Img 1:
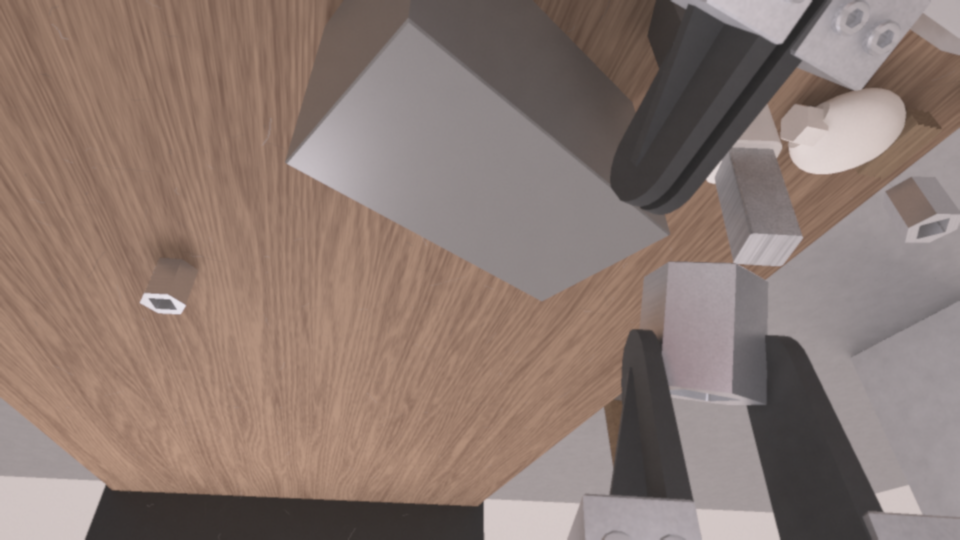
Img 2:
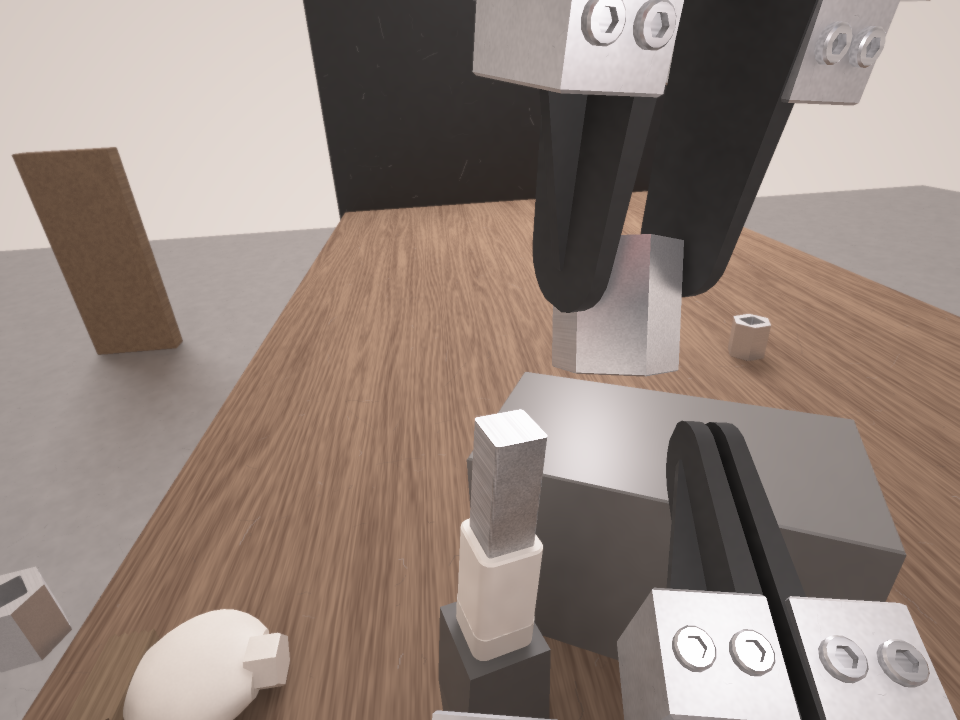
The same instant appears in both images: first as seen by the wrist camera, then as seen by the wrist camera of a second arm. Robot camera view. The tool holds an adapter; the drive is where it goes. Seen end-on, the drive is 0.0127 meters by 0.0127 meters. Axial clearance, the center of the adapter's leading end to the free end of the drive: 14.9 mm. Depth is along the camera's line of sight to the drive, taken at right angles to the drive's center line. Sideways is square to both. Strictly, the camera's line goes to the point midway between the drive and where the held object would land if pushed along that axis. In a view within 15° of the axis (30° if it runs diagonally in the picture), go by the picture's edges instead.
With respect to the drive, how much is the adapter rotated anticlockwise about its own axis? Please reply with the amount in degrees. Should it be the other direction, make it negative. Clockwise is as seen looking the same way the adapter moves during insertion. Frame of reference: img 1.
-11

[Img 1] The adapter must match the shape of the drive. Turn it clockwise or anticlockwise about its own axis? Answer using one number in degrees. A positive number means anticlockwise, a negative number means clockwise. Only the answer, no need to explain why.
11

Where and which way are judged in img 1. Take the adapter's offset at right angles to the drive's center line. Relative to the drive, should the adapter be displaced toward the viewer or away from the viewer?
Away from the viewer

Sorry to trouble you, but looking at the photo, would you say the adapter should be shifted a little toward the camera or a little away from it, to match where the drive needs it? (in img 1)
away

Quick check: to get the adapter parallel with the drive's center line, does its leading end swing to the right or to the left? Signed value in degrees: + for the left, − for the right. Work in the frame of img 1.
13

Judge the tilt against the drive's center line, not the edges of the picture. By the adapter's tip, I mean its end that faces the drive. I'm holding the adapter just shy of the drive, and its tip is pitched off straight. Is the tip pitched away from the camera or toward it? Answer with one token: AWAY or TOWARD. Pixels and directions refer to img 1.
TOWARD

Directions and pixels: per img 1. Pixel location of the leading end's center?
[703, 278]

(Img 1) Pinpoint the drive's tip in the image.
[766, 250]

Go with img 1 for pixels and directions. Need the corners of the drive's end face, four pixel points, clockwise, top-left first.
[750, 233], [804, 236], [781, 266], [732, 263]

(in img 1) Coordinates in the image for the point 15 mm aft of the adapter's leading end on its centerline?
[699, 341]

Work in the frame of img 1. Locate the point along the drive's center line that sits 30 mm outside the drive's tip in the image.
[796, 356]

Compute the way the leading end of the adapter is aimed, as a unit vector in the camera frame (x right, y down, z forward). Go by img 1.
[0.17, -0.95, 0.28]

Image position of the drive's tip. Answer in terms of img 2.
[510, 427]

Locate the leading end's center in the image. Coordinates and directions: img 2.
[613, 368]

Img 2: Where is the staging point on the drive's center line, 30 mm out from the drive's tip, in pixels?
[521, 300]

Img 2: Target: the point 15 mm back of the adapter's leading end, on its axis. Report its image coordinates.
[615, 299]

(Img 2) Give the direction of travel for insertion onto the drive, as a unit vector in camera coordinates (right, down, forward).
[-0.05, 0.91, 0.42]

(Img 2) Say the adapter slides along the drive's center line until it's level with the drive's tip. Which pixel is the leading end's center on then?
[602, 427]

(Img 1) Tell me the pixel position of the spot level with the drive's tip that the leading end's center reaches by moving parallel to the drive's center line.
[694, 229]
